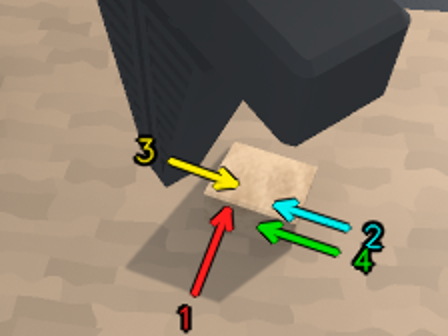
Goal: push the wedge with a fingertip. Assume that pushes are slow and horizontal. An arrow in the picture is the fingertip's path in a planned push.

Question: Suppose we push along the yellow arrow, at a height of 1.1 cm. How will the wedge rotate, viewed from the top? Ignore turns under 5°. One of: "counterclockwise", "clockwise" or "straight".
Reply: straight
